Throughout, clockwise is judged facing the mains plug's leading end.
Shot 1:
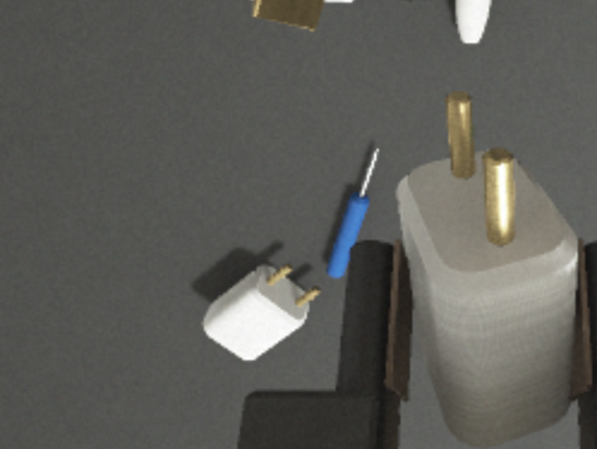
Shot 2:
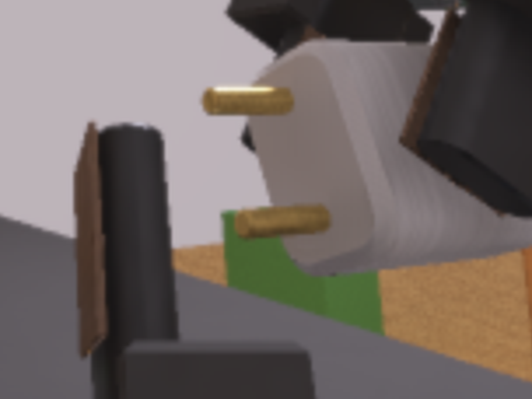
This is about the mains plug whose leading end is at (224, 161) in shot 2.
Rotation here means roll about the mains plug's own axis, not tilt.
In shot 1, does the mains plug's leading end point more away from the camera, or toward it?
Toward
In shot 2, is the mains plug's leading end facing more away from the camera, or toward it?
Toward
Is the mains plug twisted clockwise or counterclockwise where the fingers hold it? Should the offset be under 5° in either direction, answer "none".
Counterclockwise
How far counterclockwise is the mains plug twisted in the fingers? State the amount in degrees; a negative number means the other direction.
20
